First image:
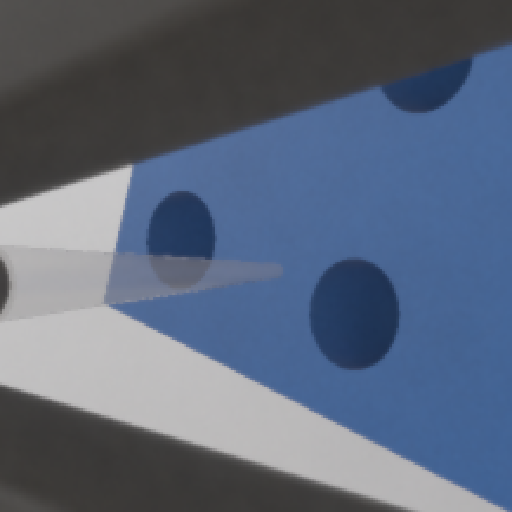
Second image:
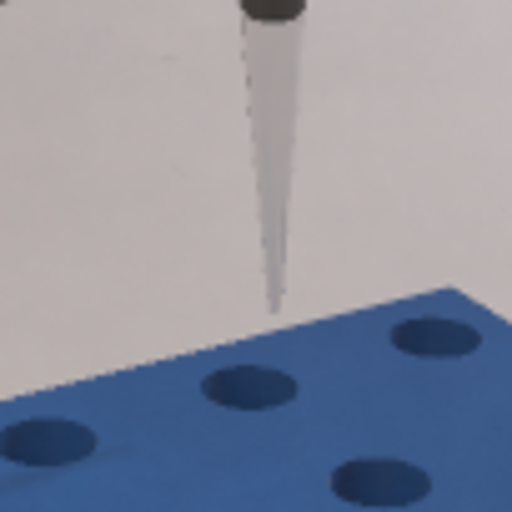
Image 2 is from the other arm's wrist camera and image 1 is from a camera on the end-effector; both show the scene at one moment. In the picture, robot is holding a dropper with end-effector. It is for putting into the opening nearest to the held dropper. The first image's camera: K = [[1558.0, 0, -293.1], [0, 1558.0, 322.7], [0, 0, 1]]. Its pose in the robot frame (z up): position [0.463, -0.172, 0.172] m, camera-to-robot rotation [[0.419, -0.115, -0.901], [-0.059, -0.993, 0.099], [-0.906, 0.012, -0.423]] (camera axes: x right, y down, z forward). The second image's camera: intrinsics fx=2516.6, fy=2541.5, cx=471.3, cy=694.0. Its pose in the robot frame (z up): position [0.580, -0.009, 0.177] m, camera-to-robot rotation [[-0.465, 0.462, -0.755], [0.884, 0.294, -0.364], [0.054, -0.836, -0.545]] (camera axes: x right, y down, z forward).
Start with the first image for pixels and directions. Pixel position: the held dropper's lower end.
(277, 270)
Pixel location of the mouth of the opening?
(353, 314)
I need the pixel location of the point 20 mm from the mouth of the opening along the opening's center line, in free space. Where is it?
(211, 316)
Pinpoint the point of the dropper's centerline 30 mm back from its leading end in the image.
(40, 281)
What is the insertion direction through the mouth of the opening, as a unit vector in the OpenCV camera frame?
[0.91, -0.01, 0.42]
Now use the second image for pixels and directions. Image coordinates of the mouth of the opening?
(249, 387)
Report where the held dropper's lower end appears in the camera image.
(274, 311)
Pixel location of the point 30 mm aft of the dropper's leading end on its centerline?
(273, 63)
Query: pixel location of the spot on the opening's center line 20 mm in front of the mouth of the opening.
(250, 235)
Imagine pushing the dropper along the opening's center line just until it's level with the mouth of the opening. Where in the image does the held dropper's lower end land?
(273, 401)
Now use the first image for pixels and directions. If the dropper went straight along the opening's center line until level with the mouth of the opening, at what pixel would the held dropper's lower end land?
(361, 271)
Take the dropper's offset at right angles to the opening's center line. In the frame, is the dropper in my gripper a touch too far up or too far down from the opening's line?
up
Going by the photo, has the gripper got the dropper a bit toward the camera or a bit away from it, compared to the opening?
A bit toward the camera, 1.1 mm.
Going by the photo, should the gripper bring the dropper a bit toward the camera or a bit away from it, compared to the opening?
A bit away from the camera, 1.1 mm.
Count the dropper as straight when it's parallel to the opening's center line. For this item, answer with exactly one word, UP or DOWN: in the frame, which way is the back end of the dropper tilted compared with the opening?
DOWN
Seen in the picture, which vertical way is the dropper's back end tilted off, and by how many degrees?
Down, 2°
